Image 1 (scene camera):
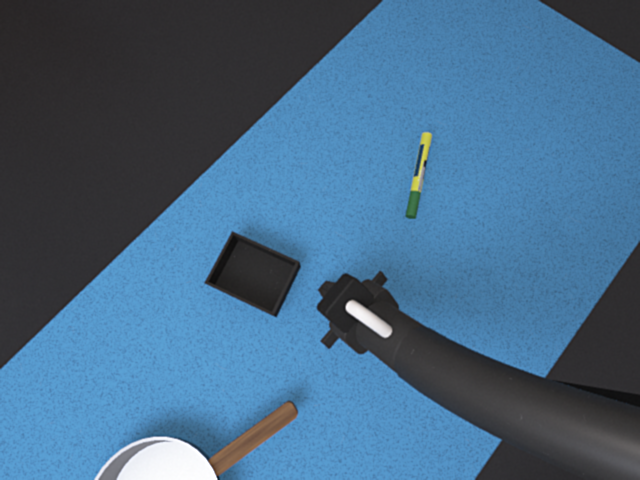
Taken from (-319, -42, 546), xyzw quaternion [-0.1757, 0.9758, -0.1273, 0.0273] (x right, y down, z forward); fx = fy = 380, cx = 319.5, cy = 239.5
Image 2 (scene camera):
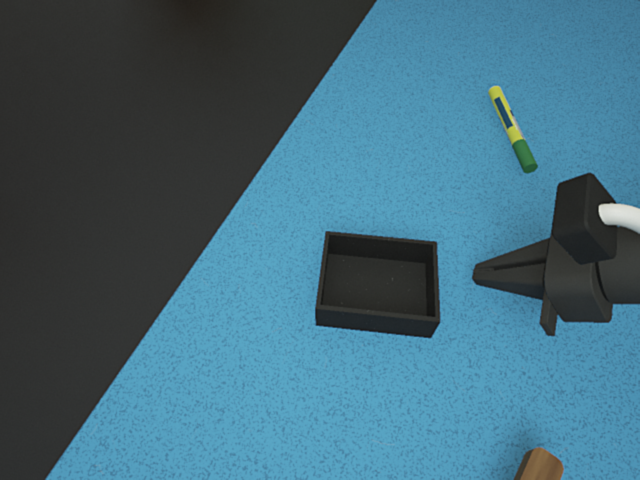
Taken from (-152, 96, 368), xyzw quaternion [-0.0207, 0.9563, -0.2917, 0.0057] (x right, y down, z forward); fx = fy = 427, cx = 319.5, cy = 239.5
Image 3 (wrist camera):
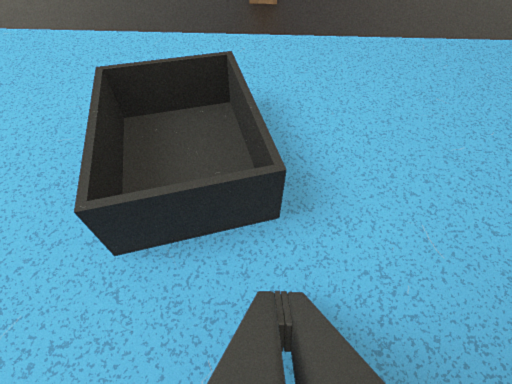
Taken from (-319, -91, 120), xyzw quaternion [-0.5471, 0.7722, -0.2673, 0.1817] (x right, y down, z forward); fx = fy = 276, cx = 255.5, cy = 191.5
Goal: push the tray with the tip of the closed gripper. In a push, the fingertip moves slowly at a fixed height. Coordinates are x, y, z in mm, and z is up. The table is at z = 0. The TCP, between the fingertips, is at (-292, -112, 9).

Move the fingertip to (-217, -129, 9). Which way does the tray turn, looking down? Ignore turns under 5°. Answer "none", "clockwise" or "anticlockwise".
anticlockwise
